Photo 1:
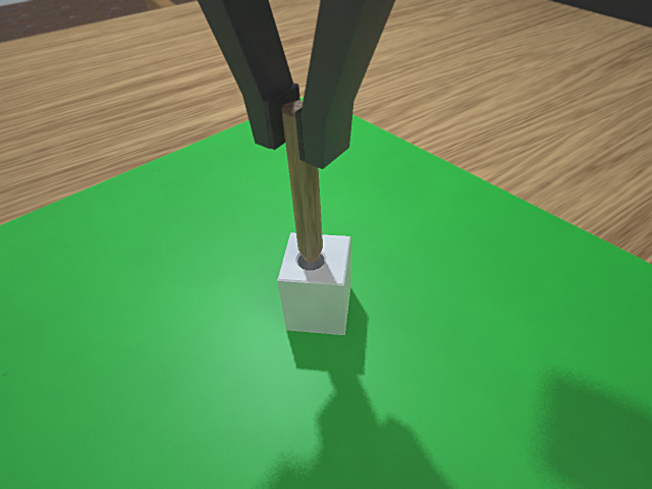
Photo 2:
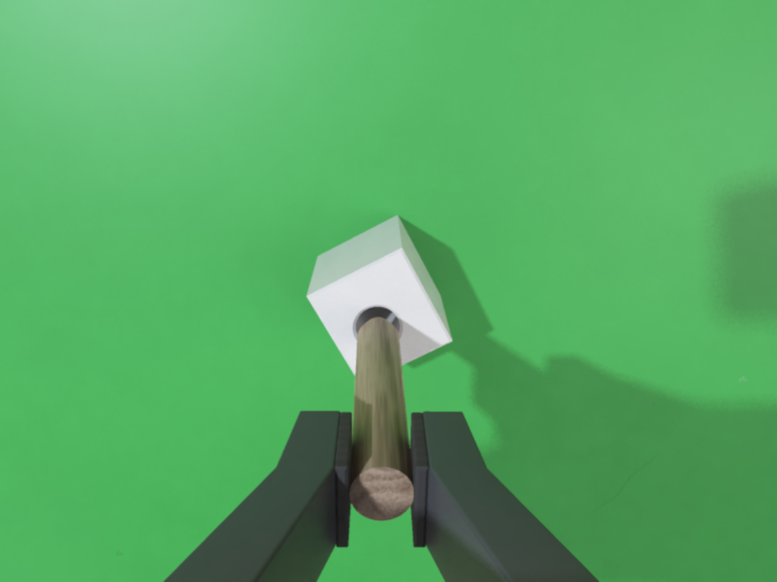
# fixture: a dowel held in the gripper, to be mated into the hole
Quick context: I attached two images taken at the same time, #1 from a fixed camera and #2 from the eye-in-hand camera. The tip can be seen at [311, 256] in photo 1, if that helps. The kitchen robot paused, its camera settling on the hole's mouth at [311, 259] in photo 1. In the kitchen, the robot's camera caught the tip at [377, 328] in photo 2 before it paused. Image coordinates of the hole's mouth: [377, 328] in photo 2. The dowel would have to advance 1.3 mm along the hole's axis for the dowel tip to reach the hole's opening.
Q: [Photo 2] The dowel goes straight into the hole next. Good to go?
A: Yes. It's lined up and straight, so push it straight in.
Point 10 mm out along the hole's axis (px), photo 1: [309, 244]
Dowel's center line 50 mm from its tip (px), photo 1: [303, 167]
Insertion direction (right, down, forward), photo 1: [0.03, 0.71, 0.70]
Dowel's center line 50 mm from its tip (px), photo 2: [380, 421]
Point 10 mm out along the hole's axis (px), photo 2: [377, 342]
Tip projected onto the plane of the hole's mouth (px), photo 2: [377, 326]
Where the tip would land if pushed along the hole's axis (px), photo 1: [311, 258]
